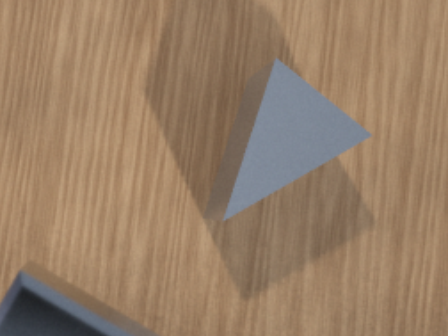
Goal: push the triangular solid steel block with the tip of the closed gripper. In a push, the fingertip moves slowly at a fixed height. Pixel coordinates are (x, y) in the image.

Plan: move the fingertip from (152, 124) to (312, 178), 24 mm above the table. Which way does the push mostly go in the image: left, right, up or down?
right

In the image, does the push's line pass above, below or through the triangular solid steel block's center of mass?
Below it

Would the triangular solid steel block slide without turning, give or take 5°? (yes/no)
no
